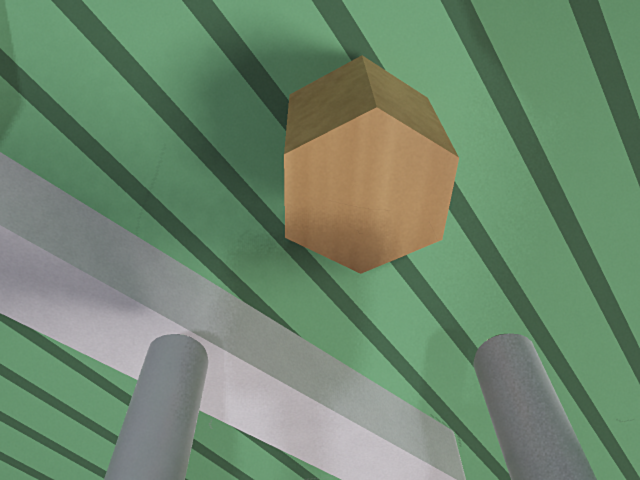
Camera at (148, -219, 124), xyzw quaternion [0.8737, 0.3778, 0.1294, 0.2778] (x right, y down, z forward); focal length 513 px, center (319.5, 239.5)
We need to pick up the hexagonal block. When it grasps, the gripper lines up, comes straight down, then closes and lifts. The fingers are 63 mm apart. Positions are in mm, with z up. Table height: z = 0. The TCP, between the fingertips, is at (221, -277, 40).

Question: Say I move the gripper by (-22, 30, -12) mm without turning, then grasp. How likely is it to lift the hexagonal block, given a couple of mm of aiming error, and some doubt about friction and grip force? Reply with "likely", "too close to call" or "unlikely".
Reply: likely

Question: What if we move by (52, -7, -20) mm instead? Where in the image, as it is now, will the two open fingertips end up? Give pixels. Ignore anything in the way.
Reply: (330, 396) and (527, 395)

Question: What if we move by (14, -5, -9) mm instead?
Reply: (240, 363) and (475, 362)
